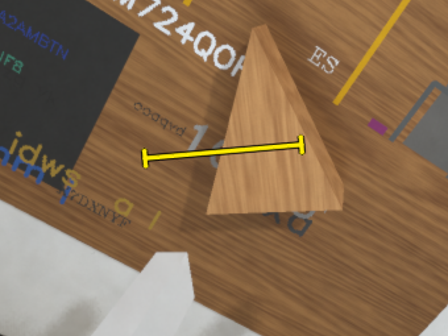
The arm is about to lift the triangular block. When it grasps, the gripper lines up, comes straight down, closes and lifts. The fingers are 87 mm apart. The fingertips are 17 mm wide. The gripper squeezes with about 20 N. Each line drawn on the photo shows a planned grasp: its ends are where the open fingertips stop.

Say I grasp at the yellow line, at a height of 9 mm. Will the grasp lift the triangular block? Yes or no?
No
